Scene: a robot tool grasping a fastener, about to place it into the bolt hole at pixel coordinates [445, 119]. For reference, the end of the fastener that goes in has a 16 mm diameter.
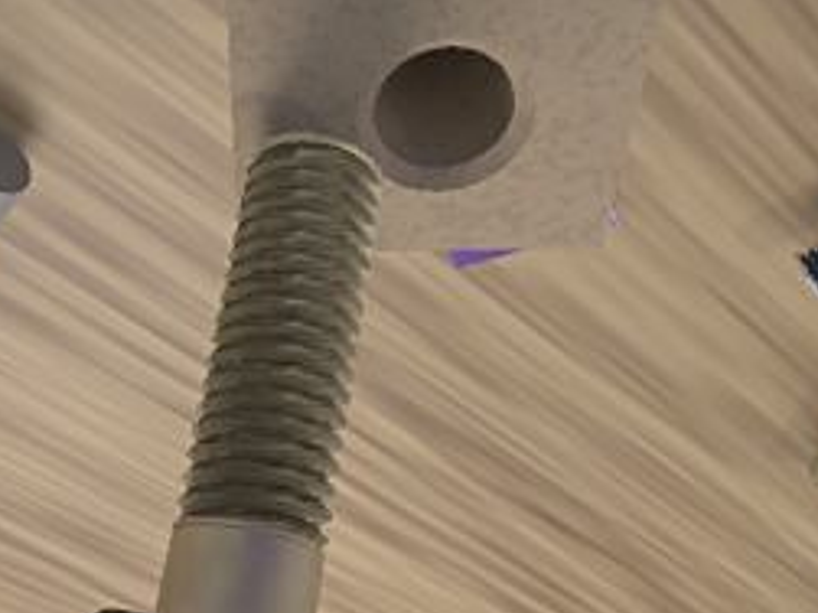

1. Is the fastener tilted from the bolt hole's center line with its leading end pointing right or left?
right

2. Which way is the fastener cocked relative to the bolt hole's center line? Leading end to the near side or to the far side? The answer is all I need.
near side

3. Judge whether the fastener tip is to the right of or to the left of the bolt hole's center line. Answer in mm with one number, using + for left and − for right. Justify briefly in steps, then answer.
Leading end at (316, 168), bolt hole at (445, 119)
Gap along the axis ≈ 4.5 mm
Pushed straight in, it lands at (315, 146)
Its miss has a component of 132.1 px left
Scale that way ≈ 8.67 px/mm
Offset = 132.1 / 8.67 = 15.2 mm
=> +15.2
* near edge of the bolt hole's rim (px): (441, 56)
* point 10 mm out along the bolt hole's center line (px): (455, 169)
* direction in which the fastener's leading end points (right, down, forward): [0.19, -0.91, 0.37]
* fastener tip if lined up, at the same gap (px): (449, 141)
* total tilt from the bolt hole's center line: 25°
